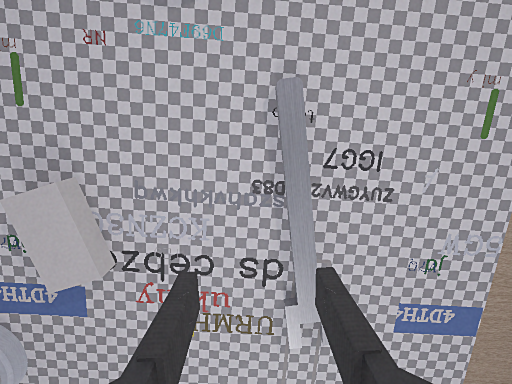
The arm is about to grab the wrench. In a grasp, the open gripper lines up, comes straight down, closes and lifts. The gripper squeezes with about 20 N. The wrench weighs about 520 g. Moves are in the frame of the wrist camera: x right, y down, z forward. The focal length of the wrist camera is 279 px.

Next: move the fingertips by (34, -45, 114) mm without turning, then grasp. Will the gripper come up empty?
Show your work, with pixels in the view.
Open fingertips: (269, 185) and (327, 183)
Their height above the table: 16 mm
Way in: clear.
Between the pads: nothing. They close 4 mm short of it.
Answer: Yes.
